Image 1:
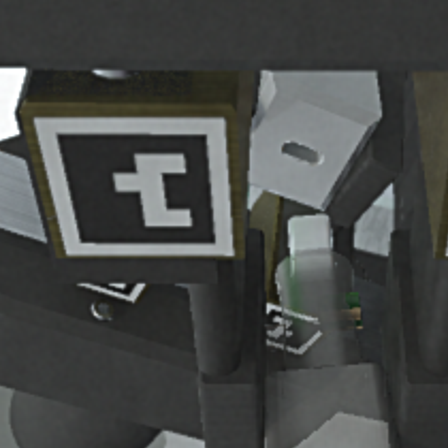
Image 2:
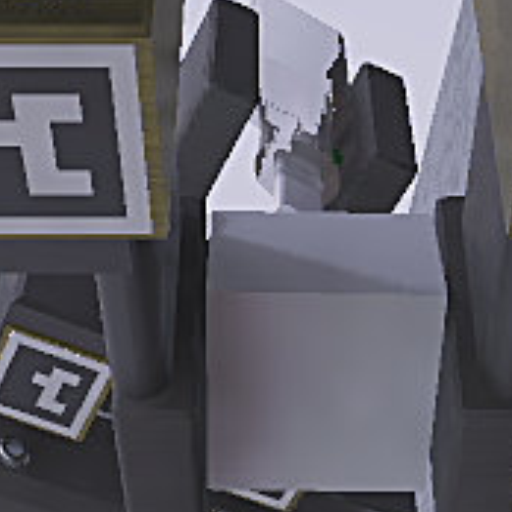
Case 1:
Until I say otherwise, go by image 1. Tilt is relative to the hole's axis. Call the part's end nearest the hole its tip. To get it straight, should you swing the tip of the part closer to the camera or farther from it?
closer
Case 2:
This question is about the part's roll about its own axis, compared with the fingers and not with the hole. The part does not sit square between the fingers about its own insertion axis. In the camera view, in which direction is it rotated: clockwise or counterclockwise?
Counterclockwise
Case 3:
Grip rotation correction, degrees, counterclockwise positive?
-4°
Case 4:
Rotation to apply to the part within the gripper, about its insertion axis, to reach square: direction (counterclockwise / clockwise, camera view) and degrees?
clockwise, 4°
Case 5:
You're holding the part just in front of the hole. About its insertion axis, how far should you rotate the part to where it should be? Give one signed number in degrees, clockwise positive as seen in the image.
+29°
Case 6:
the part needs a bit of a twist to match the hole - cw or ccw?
cw
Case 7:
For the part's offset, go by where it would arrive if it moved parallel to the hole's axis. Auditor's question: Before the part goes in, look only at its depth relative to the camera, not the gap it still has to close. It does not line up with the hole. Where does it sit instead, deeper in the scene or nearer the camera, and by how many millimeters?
Nearer the camera, 5.0 mm
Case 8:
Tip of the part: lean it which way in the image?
Right
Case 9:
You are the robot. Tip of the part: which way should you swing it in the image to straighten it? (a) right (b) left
a
